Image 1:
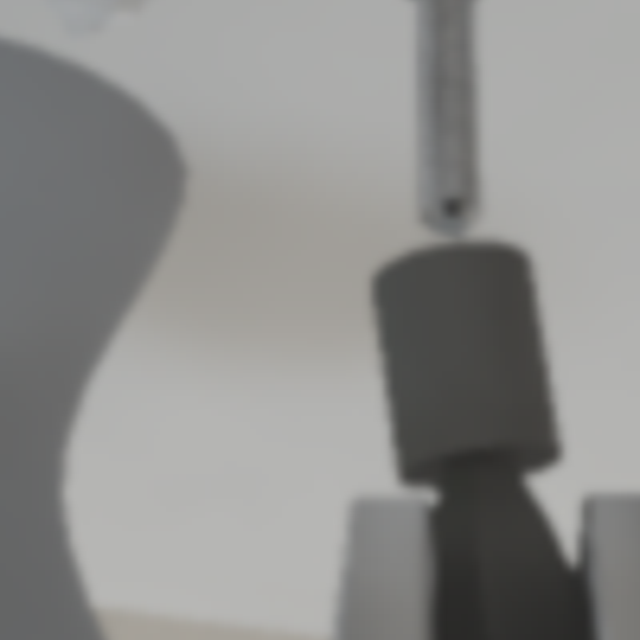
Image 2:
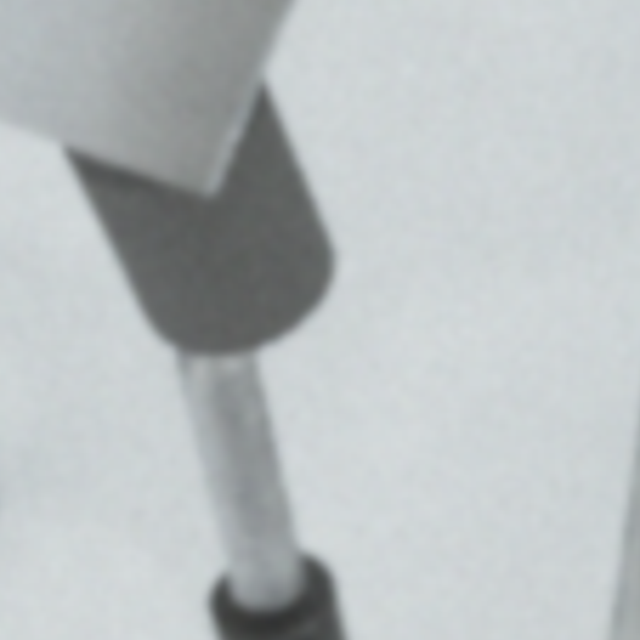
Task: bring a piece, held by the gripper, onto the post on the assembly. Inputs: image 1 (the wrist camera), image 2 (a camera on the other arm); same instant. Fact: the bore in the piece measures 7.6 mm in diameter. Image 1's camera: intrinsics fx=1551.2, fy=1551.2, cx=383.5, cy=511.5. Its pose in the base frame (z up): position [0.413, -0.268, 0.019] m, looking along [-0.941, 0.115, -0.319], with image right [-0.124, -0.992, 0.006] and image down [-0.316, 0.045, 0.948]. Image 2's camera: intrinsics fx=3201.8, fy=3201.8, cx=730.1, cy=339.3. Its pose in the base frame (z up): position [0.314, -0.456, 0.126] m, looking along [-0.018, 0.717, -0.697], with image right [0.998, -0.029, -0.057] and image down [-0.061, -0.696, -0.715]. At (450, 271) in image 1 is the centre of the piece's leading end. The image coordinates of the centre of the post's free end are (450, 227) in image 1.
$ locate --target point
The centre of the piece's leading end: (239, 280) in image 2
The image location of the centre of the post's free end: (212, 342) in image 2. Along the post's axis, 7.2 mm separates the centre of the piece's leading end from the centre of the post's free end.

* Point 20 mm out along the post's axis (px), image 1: (454, 398)
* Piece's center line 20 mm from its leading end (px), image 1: (478, 456)
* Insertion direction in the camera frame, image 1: [-0.01, -0.95, 0.32]
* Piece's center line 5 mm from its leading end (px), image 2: (222, 242)
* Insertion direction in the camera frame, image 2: [0.06, 0.72, 0.70]
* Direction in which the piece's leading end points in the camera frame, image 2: [0.17, 0.62, 0.76]
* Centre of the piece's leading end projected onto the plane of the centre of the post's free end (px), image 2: (253, 341)
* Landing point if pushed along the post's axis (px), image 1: (449, 210)

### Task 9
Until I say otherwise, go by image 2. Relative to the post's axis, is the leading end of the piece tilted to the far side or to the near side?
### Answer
Far side

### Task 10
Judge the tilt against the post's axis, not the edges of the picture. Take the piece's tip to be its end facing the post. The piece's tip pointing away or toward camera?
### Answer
away

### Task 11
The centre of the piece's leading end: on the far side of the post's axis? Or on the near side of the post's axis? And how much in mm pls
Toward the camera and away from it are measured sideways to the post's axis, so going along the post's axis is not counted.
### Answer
1.0 mm to the near side

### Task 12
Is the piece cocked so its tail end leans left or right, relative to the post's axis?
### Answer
Left

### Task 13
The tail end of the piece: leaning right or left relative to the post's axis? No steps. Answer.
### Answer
Left

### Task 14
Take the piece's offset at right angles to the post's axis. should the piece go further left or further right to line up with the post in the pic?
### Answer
further left

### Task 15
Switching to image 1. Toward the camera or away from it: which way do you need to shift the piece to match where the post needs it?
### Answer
Away

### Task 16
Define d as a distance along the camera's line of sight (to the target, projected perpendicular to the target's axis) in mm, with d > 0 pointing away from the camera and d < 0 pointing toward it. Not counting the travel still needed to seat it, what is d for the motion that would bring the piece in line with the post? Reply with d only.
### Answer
3.6
